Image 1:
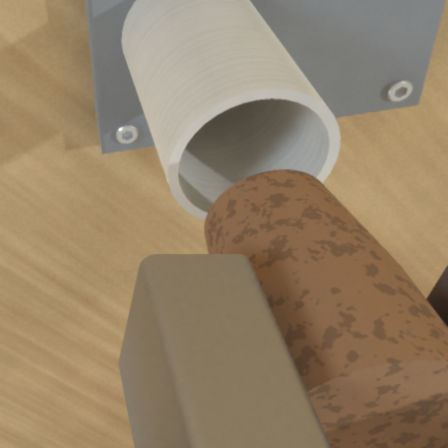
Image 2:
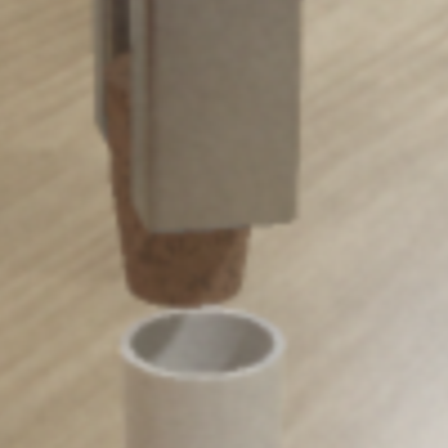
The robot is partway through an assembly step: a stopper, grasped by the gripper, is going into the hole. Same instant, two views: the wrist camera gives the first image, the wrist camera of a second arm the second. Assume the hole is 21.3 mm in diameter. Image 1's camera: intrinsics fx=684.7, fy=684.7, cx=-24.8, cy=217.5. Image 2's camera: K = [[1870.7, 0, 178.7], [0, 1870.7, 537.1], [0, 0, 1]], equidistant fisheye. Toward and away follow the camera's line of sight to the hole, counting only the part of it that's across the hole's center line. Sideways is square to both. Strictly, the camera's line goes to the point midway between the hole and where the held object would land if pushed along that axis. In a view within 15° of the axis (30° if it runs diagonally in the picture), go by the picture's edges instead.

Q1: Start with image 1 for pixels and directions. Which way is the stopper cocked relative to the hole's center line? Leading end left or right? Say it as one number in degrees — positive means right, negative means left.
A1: -1
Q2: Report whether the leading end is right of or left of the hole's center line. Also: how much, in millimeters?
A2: 1.7 mm left
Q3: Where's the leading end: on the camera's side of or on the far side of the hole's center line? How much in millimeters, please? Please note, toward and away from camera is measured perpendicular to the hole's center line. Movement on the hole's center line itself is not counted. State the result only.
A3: 1.9 mm to the far side
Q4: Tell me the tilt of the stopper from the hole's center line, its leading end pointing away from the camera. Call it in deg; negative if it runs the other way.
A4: -1
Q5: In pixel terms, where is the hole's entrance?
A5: (252,162)
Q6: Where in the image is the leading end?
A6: (265,218)
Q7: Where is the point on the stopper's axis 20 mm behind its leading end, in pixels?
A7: (324,330)
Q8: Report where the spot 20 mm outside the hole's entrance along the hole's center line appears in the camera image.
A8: (301,257)
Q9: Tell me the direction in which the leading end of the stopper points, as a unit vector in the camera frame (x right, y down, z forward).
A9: [-0.02, -0.65, 0.76]
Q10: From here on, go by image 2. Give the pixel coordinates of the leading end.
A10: (184,283)
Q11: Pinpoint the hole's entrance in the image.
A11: (202,341)
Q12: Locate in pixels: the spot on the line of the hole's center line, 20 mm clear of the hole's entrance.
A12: (202,216)
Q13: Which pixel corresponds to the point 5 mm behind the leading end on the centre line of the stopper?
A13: (184,252)
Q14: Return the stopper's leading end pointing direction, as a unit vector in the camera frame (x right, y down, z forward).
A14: [0.00, 0.84, 0.55]
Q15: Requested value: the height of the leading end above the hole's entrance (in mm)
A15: 9.5
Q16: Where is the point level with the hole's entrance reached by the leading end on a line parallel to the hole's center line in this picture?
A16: (184,342)
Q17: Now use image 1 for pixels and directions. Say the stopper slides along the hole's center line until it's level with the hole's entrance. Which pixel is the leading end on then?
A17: (245,176)
